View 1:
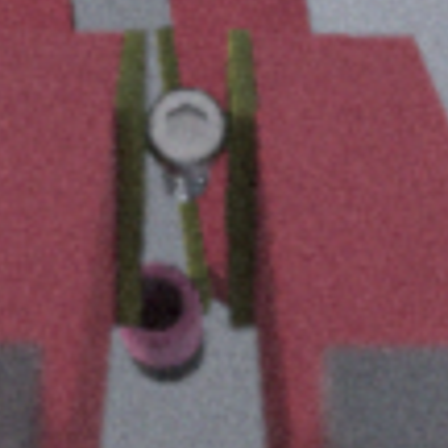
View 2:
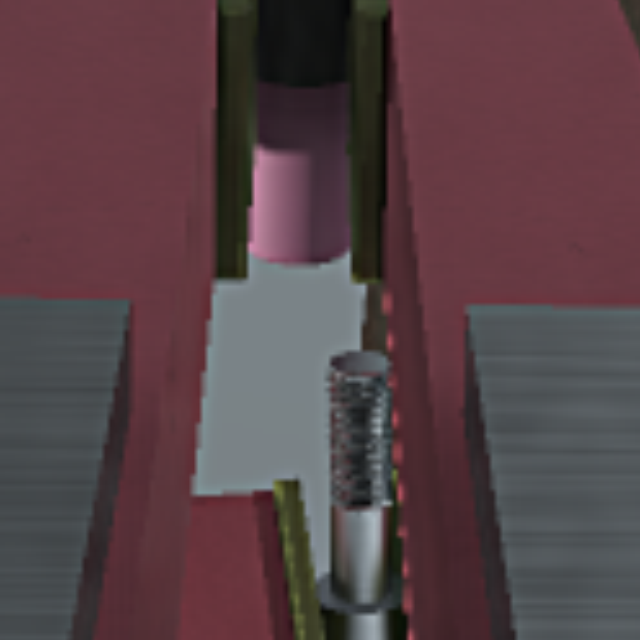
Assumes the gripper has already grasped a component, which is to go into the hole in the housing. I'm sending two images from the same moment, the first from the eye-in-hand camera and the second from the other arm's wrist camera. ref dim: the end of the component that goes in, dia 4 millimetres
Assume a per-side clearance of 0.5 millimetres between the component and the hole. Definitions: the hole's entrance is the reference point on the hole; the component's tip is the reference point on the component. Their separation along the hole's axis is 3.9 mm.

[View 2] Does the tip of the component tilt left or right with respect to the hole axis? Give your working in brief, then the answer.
Tip at (359, 362)
10 mm back along its center line: (360, 507)
If it were straight, that would be at (355, 508)
The difference has a component of 5.1 px right
At about 15.84 px/mm, that's 5.1 / 15.84 = 0.3 mm
Its back end leans asin(0.3 / 10) = 2° that way, so its tip points left
So: Left

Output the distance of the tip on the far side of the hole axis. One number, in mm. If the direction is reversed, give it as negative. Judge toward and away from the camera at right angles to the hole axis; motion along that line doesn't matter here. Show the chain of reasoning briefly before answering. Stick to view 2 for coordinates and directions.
Tip at (359, 362), hole at (298, 246)
Gap along the axis ≈ 3.9 mm
Pushed straight in, it lands at (361, 304)
Its miss has a component of 55.8 px toward the camera
Scale that way ≈ 5.97 px/mm
Offset = 55.8 / 5.97 = 9.3 mm
So: -9.3

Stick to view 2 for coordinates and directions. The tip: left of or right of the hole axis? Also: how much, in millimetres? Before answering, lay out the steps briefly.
Tip at (359, 362), hole at (298, 246)
Gap along the axis ≈ 3.9 mm
Pushed straight in, it lands at (361, 304)
Its miss has a component of 64.5 px right
Scale that way ≈ 15.83 px/mm
Offset = 64.5 / 15.83 = 4.1 mm
So: Right, 4.1 mm
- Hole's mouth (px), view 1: (155, 303)
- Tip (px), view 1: (185, 179)
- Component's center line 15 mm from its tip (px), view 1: (186, 139)
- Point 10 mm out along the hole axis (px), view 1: (150, 283)
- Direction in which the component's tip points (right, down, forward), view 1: [-0.03, 0.22, 0.97]
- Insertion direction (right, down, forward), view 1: [0.01, 0.24, 0.97]
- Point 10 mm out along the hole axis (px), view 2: (295, 388)
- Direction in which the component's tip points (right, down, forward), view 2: [-0.01, -0.95, -0.32]
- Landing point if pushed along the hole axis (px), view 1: (187, 189)

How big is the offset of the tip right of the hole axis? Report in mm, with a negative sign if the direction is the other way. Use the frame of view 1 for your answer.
2.6

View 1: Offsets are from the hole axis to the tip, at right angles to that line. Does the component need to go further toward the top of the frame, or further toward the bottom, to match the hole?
Further toward the bottom

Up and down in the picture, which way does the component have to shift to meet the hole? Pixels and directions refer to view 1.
Down
